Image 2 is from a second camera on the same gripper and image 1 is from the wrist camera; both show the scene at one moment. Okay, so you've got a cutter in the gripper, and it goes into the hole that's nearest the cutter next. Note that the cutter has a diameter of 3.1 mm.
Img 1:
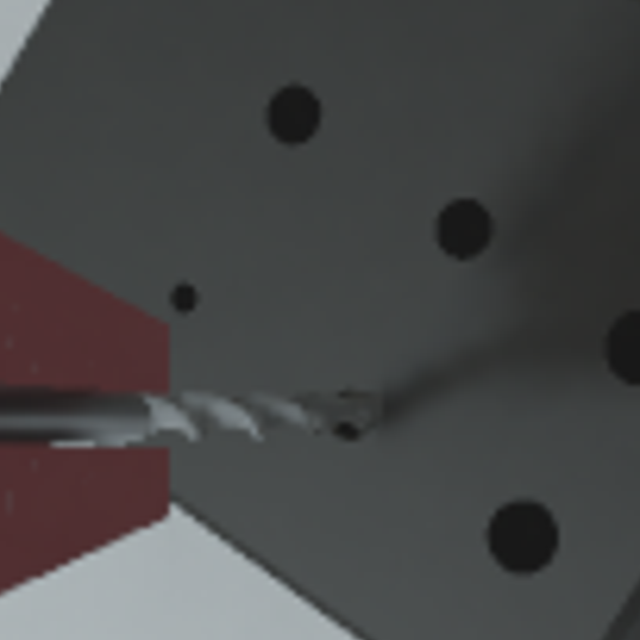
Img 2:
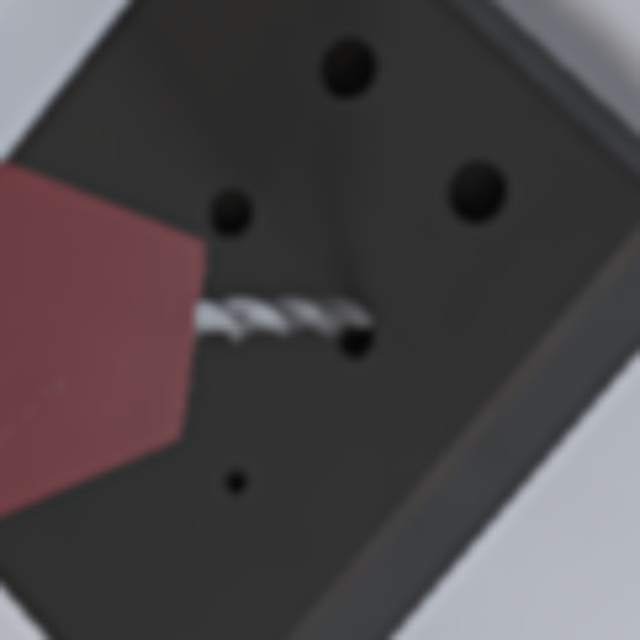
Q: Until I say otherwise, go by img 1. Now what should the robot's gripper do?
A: Swing the cutter's back end 2° toward the top of the picture and 4° toward the viewer, pivoting on its leading end. Move the cutter 2 mm away from the viewer. Then slide it straight in.
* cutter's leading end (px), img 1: (373, 412)
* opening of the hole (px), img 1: (349, 415)
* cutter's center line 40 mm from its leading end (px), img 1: (61, 420)
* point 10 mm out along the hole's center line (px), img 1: (291, 411)
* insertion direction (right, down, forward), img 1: [0.31, 0.04, 0.95]
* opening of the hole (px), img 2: (355, 338)
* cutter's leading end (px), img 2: (355, 315)
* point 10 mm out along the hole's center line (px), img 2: (298, 331)
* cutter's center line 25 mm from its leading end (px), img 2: (211, 320)
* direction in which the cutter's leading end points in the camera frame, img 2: [0.32, -0.01, 0.95]
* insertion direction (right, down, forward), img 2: [0.35, 0.08, 0.93]
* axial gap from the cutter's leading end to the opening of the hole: 0 mm
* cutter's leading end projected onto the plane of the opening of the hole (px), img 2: (357, 315)
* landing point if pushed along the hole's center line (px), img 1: (374, 413)
